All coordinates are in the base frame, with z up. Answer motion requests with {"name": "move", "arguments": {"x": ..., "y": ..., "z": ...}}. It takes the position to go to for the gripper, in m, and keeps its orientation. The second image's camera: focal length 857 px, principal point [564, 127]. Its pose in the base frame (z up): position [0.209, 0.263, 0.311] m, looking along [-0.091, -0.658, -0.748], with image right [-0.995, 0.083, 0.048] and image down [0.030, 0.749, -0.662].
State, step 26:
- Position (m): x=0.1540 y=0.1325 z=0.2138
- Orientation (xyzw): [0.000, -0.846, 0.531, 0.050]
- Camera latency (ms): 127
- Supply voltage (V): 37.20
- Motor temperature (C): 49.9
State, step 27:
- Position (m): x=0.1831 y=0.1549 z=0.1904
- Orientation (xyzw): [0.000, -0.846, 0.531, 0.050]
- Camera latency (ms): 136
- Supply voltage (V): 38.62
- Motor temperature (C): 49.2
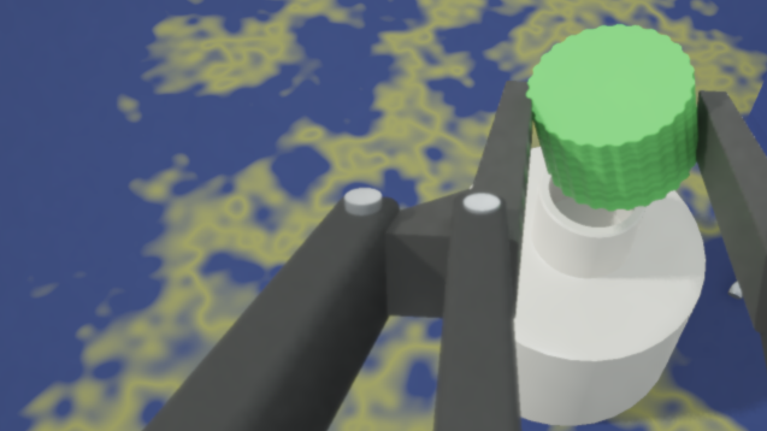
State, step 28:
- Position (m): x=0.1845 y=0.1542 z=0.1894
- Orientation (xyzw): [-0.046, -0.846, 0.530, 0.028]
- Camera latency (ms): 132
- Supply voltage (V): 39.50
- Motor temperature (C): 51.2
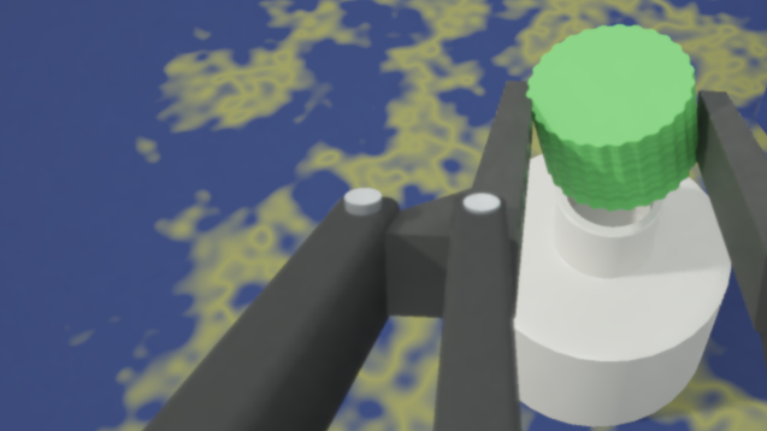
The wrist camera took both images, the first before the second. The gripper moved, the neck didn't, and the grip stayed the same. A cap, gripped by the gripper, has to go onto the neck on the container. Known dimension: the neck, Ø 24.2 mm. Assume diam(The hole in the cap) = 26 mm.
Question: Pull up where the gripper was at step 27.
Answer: x=0.1831 y=0.1549 z=0.1904
